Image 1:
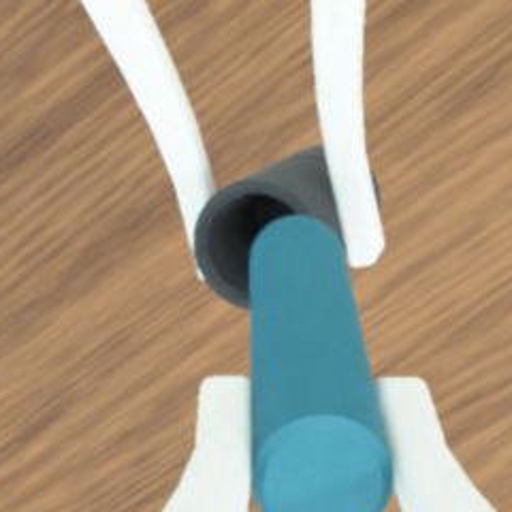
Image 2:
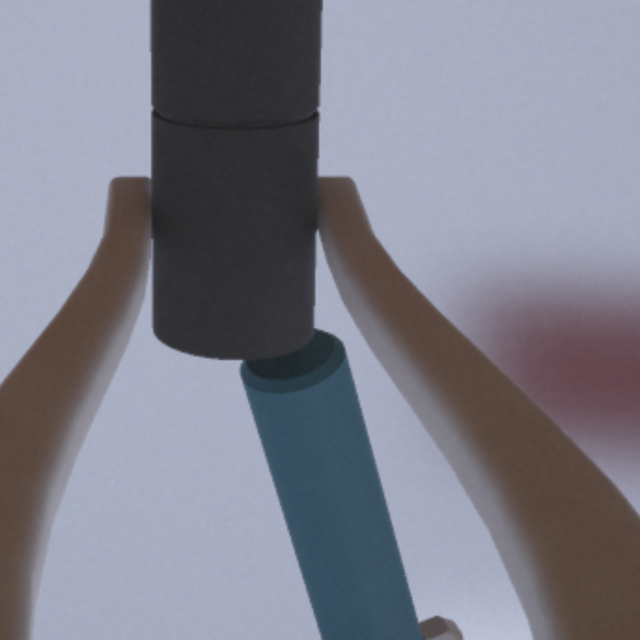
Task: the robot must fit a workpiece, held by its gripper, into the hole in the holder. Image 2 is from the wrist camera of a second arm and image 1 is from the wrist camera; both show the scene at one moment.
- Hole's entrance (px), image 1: [255, 246]
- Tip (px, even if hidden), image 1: [296, 258]
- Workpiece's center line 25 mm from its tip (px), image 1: [303, 314]
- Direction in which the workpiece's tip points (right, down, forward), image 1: [0.02, -0.34, 0.94]
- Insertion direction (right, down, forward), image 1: [0.32, -0.24, 0.92]
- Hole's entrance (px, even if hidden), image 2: [232, 328]
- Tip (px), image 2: [289, 352]
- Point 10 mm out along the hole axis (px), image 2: [232, 401]
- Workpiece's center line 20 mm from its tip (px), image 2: [325, 475]
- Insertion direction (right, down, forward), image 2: [-0.01, -0.98, -0.22]
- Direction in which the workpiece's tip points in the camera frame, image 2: [-0.28, -0.89, -0.35]
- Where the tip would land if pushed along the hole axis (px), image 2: [290, 321]
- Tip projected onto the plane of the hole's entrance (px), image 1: [304, 253]
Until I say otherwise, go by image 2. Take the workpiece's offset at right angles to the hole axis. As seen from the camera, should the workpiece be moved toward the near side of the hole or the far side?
near
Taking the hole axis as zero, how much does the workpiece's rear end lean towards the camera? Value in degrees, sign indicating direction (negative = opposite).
-10
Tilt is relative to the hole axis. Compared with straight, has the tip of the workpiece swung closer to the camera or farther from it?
closer
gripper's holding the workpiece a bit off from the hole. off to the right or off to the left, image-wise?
to the right
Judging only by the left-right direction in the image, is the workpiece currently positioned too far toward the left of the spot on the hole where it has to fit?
No
